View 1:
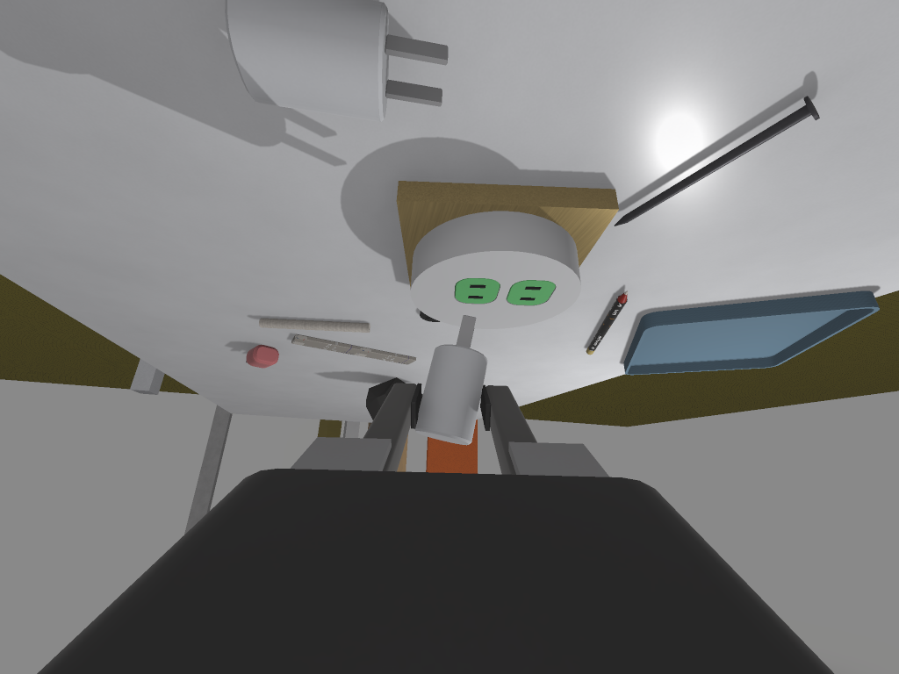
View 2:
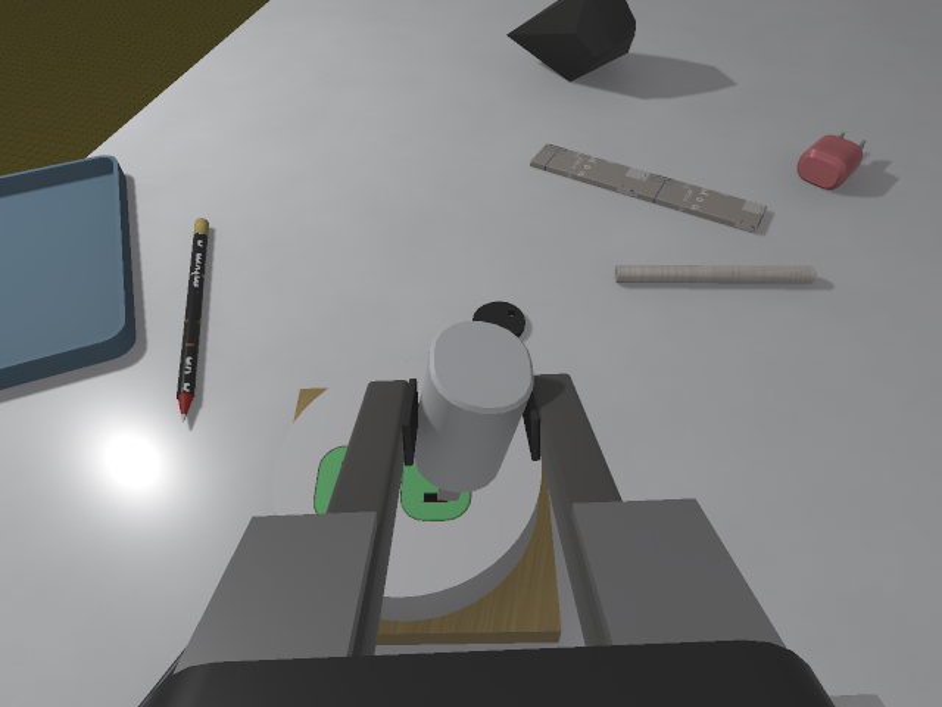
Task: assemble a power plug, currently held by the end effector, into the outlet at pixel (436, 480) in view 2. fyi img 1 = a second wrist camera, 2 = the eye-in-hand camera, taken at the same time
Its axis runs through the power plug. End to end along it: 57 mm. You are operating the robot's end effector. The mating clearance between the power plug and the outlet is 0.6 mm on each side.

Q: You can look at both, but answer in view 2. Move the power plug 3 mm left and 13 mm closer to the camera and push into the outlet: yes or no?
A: No. That move goes the wrong way. Tilt the power plug's rear end 12° left, pivoting on its tip. Move the power plug 3 mm left and 13 mm farther from the camera. Then push it straight in.
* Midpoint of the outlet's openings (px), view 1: [476, 292]
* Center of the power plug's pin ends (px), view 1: [469, 321]
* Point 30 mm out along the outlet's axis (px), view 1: [476, 343]
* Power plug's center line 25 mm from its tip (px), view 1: [458, 369]
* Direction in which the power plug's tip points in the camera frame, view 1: [0.22, -0.91, 0.34]
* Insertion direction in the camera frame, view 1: [0.02, -0.94, 0.35]
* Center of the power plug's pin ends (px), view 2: [446, 479]
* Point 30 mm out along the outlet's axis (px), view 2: [430, 432]
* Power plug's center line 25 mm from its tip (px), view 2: [460, 434]
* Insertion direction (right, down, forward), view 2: [0.02, 0.65, 0.76]
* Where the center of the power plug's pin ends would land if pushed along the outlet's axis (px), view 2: [450, 515]
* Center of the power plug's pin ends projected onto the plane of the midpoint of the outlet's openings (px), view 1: [469, 279]
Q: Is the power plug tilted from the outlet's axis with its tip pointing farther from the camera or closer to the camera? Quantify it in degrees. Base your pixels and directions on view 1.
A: 1° farther
